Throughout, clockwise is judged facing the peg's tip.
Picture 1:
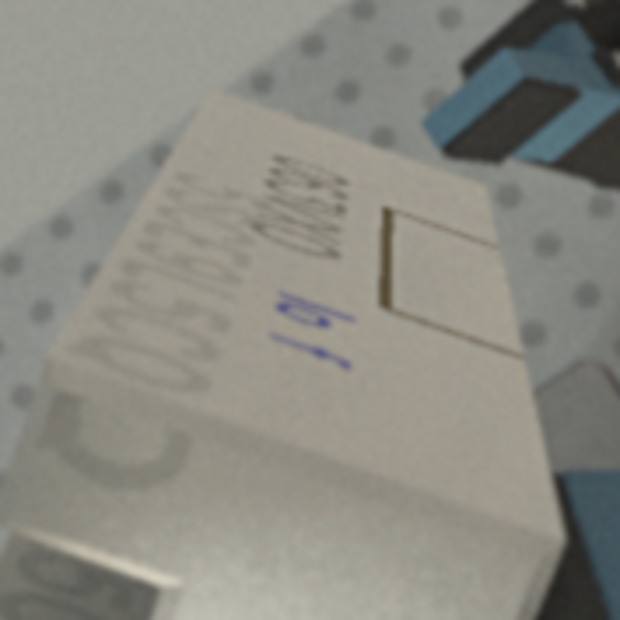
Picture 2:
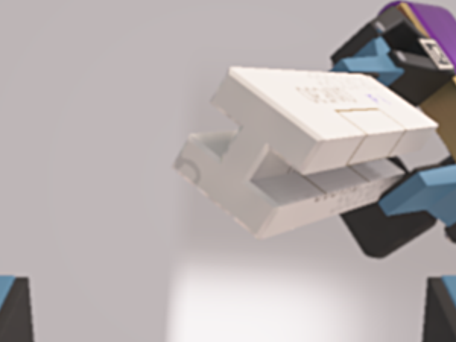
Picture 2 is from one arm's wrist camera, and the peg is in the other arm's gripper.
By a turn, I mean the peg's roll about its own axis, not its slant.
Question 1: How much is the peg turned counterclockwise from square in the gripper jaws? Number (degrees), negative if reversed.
19
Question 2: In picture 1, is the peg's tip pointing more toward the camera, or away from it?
Away
